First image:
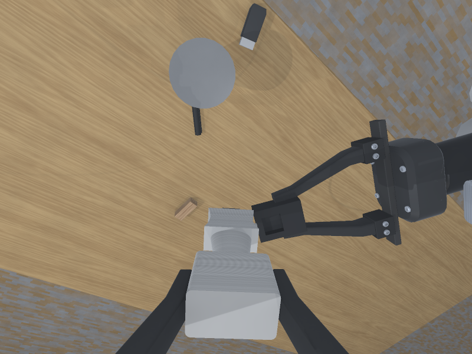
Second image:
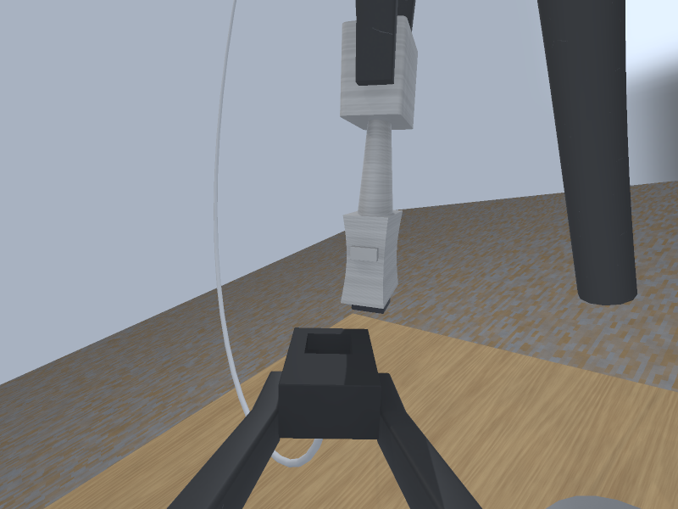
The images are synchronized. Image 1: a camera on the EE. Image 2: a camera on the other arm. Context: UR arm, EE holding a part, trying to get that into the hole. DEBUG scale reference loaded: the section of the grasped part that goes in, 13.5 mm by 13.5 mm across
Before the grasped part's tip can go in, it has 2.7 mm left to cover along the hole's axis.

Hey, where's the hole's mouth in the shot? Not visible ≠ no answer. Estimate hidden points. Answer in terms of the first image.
(272, 224)
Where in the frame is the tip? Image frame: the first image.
(230, 216)
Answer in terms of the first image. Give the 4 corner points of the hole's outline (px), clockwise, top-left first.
(261, 218), (280, 213), (284, 230), (265, 235)
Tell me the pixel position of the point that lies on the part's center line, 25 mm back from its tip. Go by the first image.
(230, 229)
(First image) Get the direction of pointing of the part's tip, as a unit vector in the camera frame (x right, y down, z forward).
[-0.03, -0.22, 0.97]
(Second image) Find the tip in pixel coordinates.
(371, 306)
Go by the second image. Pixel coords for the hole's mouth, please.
(328, 343)
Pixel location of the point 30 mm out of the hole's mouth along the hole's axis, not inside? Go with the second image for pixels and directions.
(330, 256)
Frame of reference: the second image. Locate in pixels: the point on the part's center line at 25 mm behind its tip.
(373, 248)
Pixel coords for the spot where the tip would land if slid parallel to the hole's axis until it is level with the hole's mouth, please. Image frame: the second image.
(371, 312)
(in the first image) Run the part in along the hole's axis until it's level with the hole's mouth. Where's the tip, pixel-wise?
(230, 214)
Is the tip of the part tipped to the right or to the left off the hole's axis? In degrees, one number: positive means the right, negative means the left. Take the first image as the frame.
-1
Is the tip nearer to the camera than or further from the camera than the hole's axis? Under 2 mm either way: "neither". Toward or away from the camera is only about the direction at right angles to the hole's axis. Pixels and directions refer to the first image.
nearer
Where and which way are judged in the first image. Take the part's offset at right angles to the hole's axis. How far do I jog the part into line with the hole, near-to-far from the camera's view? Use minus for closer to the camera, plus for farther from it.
+15 mm
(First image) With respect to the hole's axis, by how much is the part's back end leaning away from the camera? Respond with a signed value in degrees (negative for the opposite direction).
0
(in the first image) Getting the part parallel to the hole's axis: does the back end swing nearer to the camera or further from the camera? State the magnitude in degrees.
0 degrees
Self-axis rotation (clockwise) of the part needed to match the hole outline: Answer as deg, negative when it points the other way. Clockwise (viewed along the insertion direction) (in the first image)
-19
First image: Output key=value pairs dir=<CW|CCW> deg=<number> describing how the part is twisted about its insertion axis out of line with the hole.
dir=CW deg=19
